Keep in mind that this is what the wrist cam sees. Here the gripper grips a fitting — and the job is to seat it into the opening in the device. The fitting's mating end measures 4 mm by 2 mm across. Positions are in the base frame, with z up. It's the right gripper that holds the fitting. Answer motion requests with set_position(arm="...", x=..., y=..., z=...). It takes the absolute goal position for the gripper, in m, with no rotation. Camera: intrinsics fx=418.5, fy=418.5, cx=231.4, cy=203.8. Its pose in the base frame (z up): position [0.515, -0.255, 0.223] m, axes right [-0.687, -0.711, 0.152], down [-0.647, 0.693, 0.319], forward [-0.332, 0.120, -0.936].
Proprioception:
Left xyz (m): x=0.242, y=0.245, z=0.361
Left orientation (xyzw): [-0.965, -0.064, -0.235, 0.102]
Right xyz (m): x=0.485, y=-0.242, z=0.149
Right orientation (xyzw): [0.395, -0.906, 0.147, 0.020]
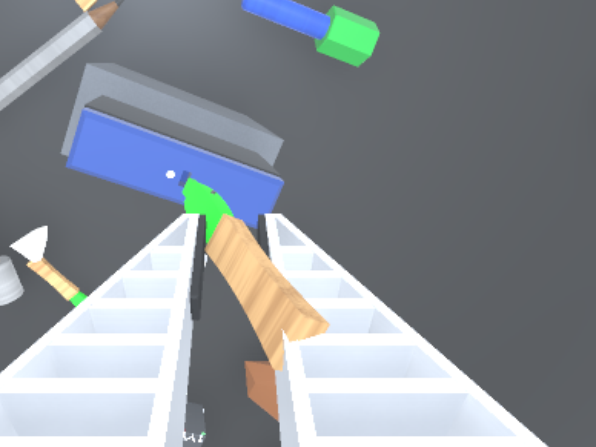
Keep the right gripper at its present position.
set_position(arm="right", x=0.485, y=-0.242, z=0.149)
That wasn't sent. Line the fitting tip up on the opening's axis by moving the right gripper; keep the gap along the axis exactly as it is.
set_position(arm="right", x=0.484, y=-0.241, z=0.149)
